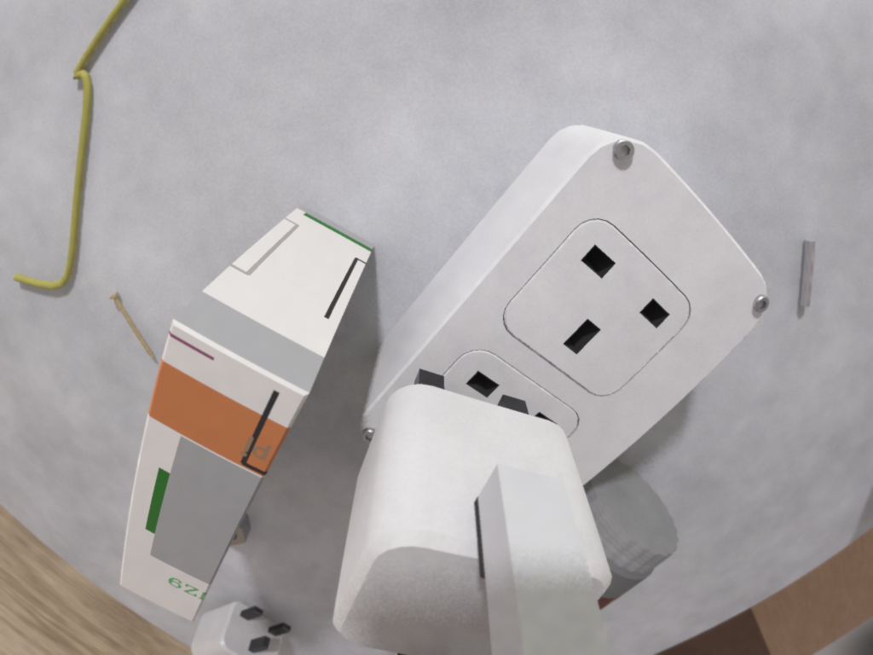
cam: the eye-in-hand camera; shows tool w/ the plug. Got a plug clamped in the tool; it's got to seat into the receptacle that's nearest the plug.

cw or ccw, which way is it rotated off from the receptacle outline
ccw
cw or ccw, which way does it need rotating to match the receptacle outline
cw
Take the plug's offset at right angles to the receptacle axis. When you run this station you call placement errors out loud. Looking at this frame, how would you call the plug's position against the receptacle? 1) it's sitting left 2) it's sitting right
1
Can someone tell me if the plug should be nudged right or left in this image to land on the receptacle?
It should be nudged right.
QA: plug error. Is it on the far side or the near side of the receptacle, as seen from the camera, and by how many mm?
Near side, 8.5 mm
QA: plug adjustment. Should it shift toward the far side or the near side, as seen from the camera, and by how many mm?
Far side, 8.5 mm
